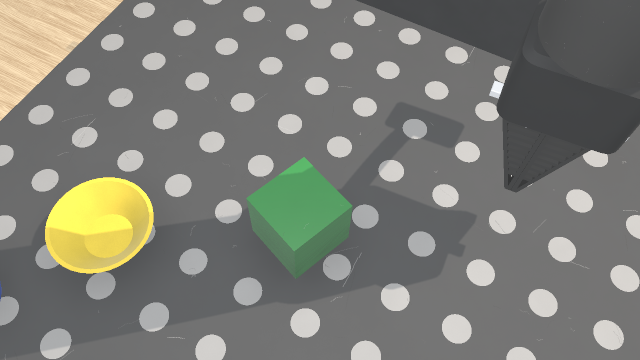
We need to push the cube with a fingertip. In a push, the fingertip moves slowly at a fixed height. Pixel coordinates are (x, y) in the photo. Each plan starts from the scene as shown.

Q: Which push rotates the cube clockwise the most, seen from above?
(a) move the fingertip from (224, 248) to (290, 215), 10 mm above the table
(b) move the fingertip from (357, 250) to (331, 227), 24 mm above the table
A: (a)

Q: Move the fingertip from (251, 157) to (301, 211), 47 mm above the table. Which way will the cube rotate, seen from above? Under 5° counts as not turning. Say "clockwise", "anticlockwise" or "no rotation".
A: no rotation

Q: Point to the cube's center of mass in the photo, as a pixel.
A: (299, 218)
